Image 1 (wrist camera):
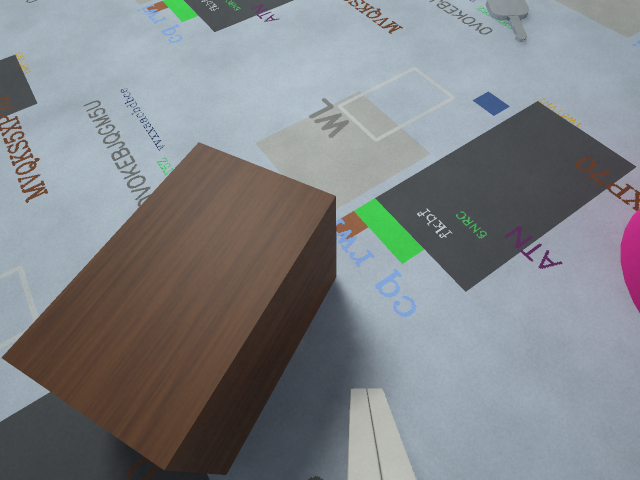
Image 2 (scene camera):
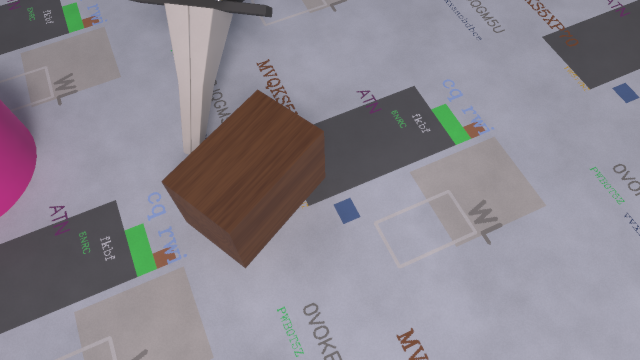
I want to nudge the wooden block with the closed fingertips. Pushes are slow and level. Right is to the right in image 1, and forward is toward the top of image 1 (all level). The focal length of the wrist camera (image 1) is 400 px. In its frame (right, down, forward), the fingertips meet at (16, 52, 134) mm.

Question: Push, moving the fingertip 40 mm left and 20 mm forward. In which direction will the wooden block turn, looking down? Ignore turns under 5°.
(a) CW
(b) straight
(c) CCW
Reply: b

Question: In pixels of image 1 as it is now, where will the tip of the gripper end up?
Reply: (252, 339)

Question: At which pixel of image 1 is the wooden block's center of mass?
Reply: (212, 306)

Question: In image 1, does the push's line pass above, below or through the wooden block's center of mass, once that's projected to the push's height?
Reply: Through it
